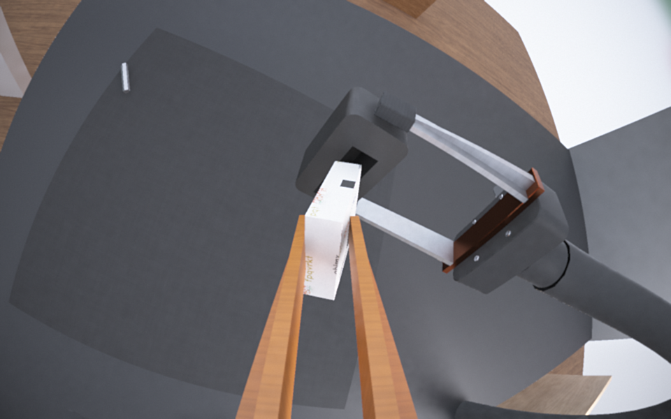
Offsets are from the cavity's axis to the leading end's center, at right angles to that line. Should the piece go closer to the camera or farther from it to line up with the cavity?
Closer
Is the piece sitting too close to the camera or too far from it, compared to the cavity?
Too far
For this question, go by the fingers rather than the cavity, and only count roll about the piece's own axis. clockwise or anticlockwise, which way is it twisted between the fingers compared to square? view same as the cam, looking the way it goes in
clockwise
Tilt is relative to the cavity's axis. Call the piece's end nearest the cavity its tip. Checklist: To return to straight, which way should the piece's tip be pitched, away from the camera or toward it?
The tip should be pitched 18.6° toward the camera.
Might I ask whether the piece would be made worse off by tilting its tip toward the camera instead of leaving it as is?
No
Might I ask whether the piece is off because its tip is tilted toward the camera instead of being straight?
No
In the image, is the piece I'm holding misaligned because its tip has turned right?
Yes
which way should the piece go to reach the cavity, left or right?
left
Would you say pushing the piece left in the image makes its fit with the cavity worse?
No
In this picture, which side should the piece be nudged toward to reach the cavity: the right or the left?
It should be nudged toward the left.
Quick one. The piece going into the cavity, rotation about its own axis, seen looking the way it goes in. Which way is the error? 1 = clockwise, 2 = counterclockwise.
2
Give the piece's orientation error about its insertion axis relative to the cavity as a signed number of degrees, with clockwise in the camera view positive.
-29.7°
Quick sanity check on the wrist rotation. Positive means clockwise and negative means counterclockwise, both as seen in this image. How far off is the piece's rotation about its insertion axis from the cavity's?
-29.7°
